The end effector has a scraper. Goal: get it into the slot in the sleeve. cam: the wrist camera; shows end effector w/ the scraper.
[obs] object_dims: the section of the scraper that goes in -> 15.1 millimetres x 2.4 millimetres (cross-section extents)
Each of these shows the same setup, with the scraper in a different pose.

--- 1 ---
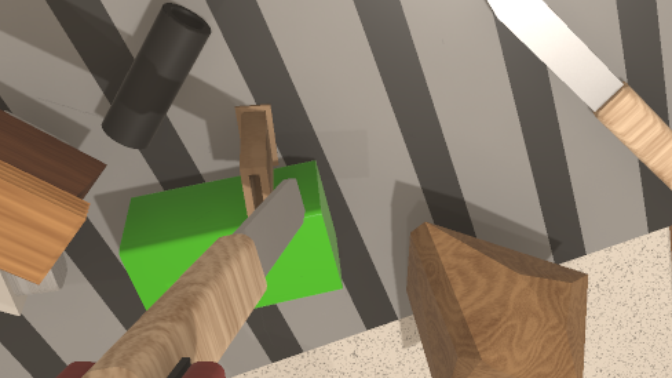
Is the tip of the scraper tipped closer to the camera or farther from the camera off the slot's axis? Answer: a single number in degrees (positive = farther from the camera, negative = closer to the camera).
16.3
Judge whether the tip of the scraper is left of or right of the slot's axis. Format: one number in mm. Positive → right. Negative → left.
13.2
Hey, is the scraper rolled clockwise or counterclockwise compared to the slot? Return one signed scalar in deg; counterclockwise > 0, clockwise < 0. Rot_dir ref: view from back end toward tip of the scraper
10.9
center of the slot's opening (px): [257, 195]
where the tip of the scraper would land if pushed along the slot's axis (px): [298, 190]

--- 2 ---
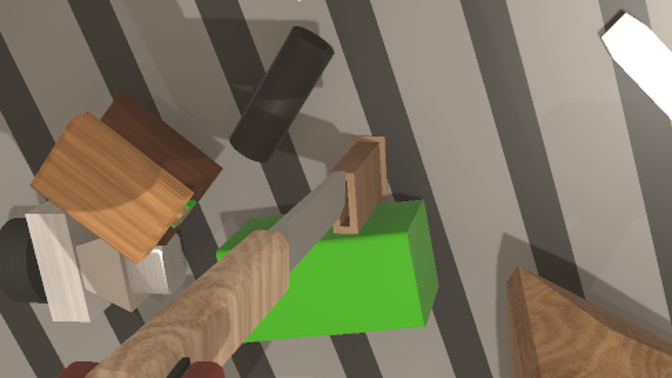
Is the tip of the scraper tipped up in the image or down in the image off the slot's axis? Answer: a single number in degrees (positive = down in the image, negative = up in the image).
1.5
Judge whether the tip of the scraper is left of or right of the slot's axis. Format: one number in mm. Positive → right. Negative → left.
0.5
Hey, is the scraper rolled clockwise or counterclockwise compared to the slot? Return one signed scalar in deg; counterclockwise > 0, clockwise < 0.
-5.3
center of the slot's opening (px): [343, 203]
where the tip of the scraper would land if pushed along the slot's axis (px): [343, 187]

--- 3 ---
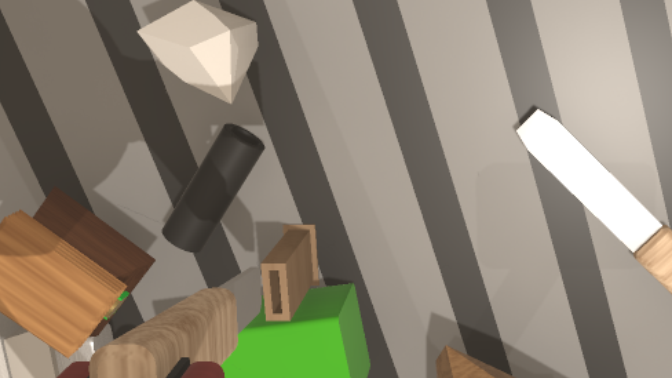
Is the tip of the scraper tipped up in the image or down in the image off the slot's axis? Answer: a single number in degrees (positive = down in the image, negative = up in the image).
12.8
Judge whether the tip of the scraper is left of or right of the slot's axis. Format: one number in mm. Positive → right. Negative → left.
-4.2
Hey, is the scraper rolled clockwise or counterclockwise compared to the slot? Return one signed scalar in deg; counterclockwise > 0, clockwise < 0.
0.0
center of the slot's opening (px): [275, 292]
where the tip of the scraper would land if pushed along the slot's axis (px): [262, 282]

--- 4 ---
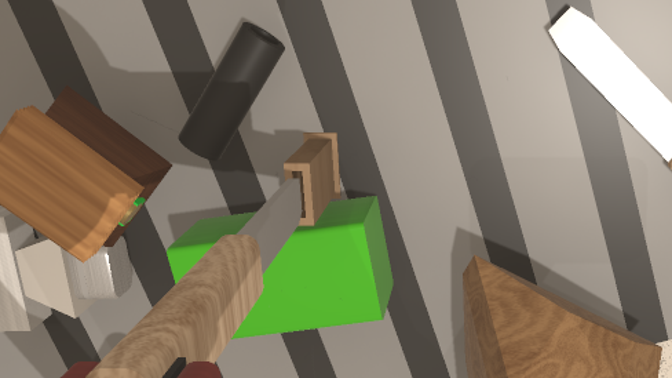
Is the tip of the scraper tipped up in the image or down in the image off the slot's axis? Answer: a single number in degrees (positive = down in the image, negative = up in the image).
0.0
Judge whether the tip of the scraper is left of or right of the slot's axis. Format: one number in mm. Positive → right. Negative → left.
0.0
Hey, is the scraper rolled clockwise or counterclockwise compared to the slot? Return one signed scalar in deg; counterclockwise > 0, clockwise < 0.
0.0
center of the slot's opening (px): [299, 194]
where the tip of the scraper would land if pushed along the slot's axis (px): [299, 194]
